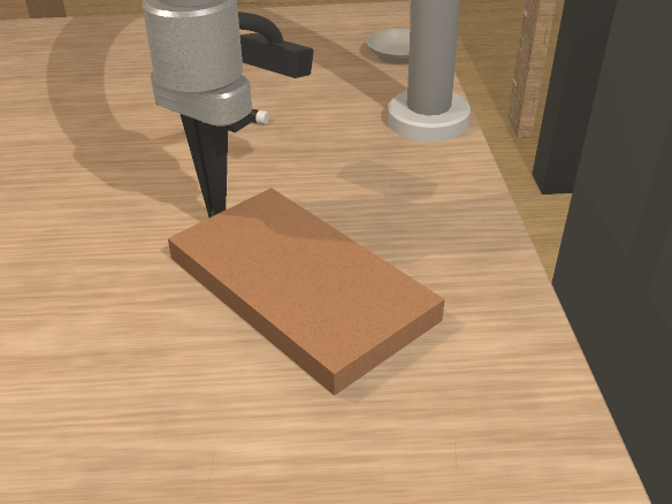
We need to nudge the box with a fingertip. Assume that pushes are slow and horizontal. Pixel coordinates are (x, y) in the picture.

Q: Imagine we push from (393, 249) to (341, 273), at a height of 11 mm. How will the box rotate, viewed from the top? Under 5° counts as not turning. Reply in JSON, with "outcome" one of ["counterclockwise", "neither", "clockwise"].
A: {"outcome": "clockwise"}
